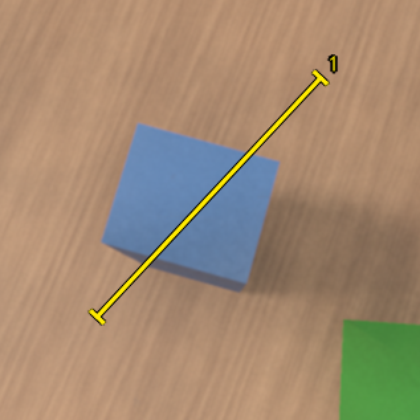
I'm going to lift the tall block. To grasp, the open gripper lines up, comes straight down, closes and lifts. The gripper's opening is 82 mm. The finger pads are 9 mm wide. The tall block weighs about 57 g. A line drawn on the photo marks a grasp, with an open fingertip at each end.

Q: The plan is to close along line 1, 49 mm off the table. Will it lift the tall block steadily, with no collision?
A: Yes
